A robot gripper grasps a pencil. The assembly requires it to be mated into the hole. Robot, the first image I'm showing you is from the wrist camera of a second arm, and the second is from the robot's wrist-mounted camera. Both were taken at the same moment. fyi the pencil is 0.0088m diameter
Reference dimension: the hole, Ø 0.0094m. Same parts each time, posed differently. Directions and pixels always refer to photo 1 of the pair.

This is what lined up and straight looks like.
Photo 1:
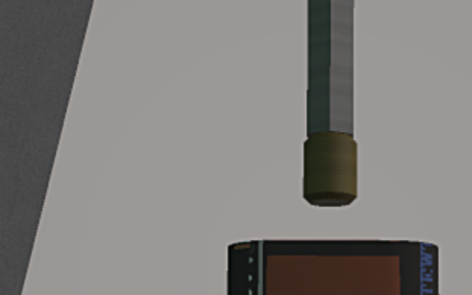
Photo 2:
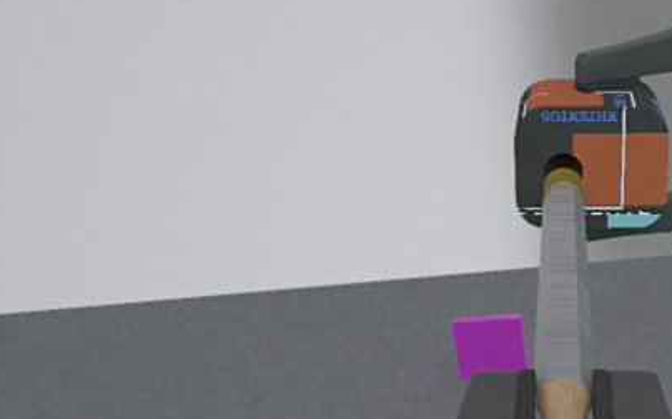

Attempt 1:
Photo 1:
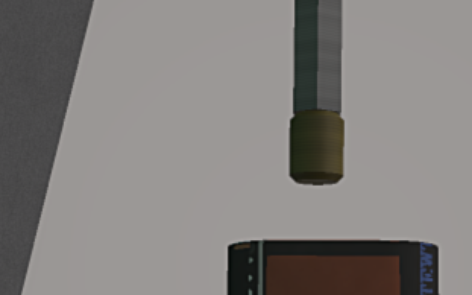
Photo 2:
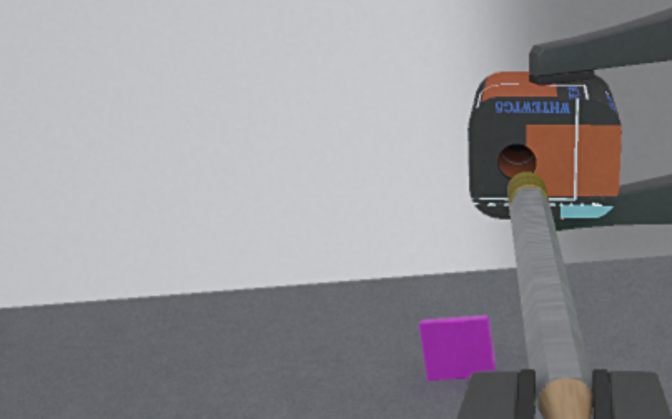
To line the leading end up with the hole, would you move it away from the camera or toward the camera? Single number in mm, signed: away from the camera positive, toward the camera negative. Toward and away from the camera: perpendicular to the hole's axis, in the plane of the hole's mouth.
2.3
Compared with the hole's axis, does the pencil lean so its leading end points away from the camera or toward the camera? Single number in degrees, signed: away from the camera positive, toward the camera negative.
4
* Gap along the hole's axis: 12.5 mm

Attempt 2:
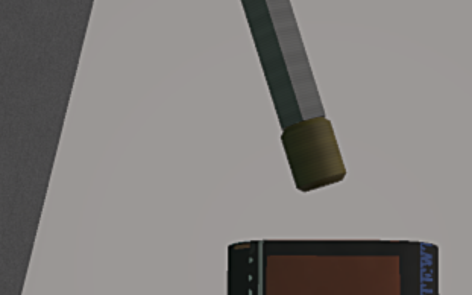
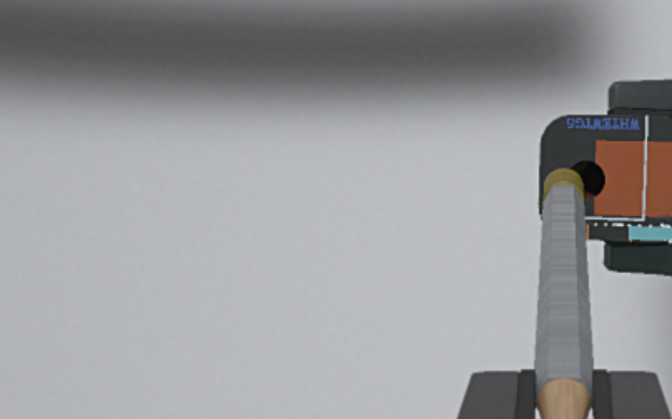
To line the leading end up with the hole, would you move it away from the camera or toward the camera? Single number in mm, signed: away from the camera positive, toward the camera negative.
-3.3
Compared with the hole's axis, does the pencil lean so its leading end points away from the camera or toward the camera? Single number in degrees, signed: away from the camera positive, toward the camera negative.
10
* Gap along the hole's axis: 13.0 mm

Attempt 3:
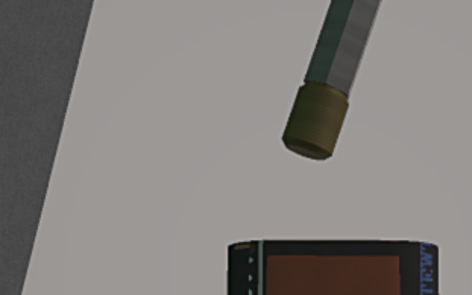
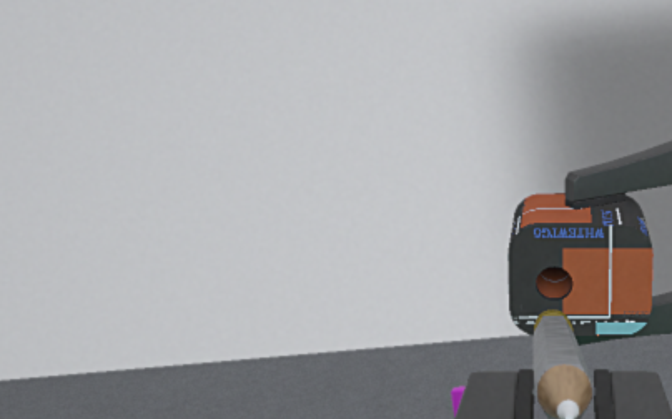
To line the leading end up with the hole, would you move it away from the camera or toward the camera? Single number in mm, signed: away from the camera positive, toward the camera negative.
-0.3
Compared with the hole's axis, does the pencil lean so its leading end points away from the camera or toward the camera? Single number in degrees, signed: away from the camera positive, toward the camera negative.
2
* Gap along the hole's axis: 17.9 mm

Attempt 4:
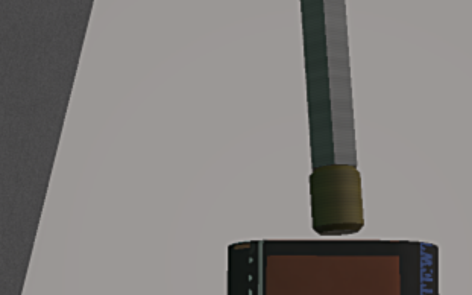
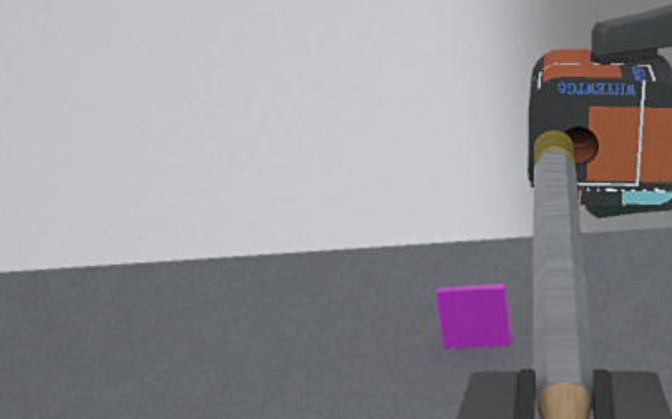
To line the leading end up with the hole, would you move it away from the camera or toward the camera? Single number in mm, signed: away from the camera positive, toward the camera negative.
-5.6
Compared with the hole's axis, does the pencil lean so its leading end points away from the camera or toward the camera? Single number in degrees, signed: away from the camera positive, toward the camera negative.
1
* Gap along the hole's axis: 5.5 mm
